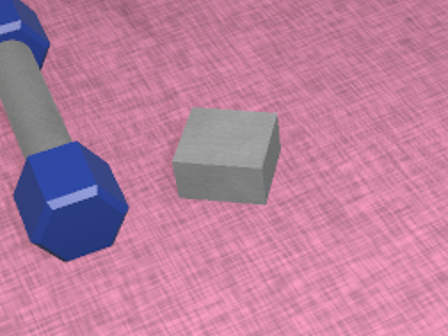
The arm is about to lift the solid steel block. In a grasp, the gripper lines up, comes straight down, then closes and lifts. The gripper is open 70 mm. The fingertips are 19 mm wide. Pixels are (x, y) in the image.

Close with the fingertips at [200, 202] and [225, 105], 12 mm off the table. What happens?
It's held firmly, and lifts cleanly.
